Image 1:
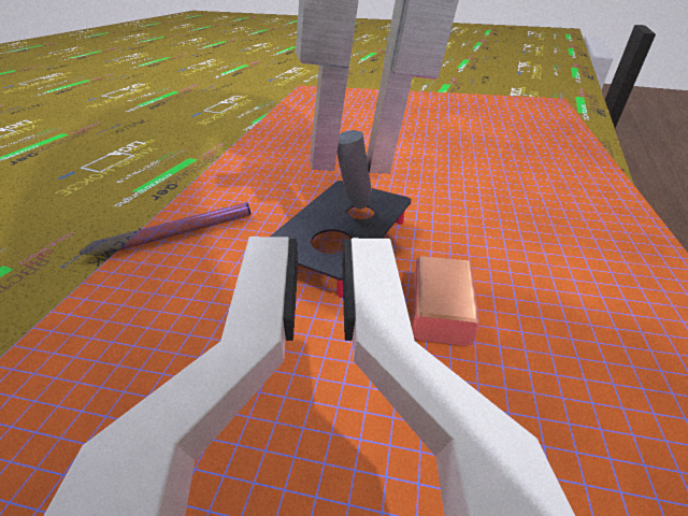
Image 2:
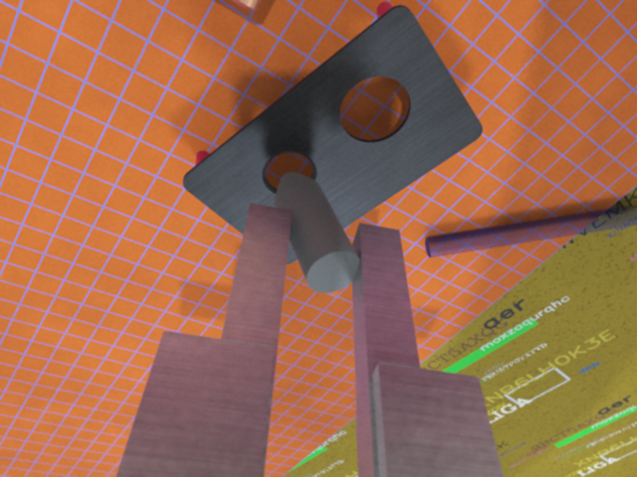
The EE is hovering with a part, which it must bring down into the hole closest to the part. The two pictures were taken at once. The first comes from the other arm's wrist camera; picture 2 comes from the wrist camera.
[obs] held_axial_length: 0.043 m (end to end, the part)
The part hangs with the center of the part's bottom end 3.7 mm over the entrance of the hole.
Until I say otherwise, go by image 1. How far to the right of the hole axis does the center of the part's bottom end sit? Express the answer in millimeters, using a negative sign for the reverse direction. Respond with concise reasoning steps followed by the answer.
Tip at (361, 205), hole at (360, 210)
Gap along the axis ≈ 3.7 mm
Pushed straight in, it lands at (361, 210)
Its miss has a component of 0.1 px right
Scale that way ≈ 1.66 px/mm
Offset = 0.1 / 1.66 = 0.1 mm
Final answer: +0.1

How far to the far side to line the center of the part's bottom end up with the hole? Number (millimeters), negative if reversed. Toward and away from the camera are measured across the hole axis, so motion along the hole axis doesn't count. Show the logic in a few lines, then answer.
Image 1: tip at (361, 205), hole at (360, 210)
Image 2: tip at (290, 180), hole at (289, 174)
Let g be the gap along the axis, d the offset away from image 1's camera, and s the offset to the right in image 1
s ≈ 0.1 mm
In image 1 it looks 3.2 mm out along the axis: 0.85 g + 0.52 d = 3.2
In image 2 it looks -0.1 mm across the axis (right is positive): -0.53 d - 0.85 s = -0.1
Solving: g = 3.7 mm, d = 0.0 mm
Final answer: 0.0

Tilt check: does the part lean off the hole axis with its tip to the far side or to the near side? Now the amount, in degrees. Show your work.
Tip at (361, 205)
30 mm back along its center line: (352, 160)
If it were straight, that would be at (362, 158)
The difference has a component of 1.3 px to the near side
At about 0.77 px/mm, that's 1.3 / 0.77 = 1.7 mm
Its tail end leans asin(1.7 / 30) = 3° that way, so its tip points to the far side
Final answer: Far side, 3°

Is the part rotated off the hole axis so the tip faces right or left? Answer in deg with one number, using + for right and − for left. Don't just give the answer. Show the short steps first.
Tip at (361, 205)
30 mm back along its center line: (352, 160)
If it were straight, that would be at (362, 158)
The difference has a component of 9.4 px left
At about 1.83 px/mm, that's 9.4 / 1.83 = 5.1 mm
Its tail end leans asin(5.1 / 30) = 10° that way, so its tip points right
Final answer: +10
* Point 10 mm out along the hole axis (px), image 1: (361, 196)
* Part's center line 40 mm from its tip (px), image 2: (330, 264)
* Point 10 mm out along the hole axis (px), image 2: (292, 192)
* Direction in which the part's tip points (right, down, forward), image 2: [-0.32, -0.65, 0.69]
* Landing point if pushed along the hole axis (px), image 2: (289, 174)
